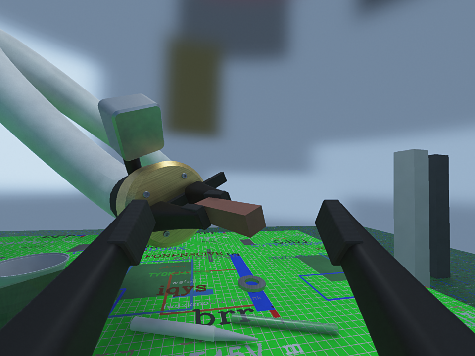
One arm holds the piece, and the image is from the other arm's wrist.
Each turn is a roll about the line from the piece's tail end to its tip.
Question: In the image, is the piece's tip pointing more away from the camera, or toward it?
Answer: toward
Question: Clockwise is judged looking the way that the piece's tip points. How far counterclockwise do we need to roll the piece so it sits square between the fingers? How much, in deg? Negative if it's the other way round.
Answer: -7
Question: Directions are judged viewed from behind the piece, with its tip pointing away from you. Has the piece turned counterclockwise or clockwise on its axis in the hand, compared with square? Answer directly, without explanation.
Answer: counterclockwise
